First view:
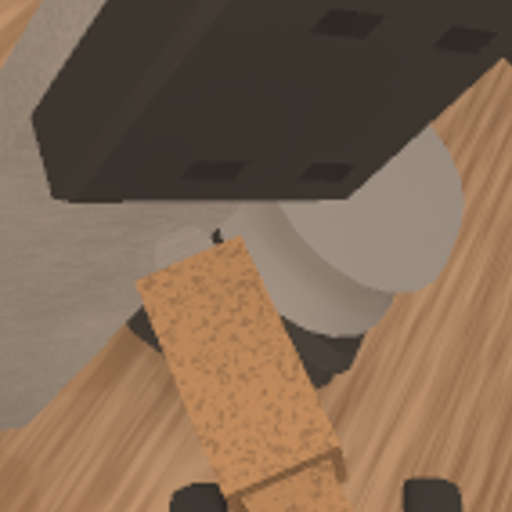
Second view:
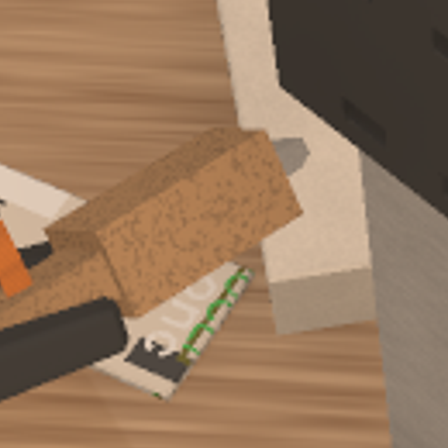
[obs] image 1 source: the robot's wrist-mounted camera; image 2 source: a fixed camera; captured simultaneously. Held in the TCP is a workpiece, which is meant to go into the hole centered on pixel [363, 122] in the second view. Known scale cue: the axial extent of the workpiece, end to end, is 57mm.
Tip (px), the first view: (177, 236)
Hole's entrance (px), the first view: (213, 172)
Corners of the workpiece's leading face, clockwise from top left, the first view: (158, 239), (192, 224), (196, 233), (162, 248)
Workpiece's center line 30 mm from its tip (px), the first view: (282, 474)
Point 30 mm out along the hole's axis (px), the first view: (300, 418)
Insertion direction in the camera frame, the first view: [-0.32, -0.88, 0.34]
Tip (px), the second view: (296, 145)
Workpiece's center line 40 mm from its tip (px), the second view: (31, 309)
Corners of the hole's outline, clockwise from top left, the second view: (340, 95), (383, 129), (385, 149), (342, 115)
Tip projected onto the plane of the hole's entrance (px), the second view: (334, 115)
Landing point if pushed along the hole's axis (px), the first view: (161, 188)
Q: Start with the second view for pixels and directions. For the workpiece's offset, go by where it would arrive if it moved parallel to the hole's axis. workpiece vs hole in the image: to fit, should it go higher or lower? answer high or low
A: low
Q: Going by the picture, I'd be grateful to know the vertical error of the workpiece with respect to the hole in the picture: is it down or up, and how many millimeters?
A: Up, 2.7 mm
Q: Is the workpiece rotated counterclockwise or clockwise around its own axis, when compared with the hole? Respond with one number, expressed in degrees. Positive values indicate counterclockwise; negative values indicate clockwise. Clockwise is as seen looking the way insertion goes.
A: +38
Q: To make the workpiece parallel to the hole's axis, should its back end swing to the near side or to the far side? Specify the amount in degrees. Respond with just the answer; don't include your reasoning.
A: Far side, 7 deg
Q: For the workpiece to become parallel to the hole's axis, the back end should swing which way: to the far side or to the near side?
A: Far side
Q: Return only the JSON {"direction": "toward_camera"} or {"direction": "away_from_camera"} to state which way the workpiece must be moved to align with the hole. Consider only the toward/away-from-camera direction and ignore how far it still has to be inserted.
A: {"direction": "toward_camera"}
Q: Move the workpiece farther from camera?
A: No
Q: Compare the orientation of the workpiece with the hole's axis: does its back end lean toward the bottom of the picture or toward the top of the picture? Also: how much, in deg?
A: Up, 6 deg
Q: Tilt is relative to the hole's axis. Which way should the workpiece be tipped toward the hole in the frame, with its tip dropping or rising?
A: rising
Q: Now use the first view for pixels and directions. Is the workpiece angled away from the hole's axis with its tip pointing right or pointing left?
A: Left
